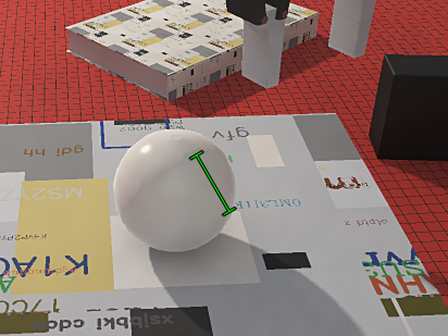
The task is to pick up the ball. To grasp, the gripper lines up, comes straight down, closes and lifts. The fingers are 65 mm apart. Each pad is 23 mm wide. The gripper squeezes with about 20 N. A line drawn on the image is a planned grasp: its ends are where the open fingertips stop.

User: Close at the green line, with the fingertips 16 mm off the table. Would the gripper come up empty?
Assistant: Yes.
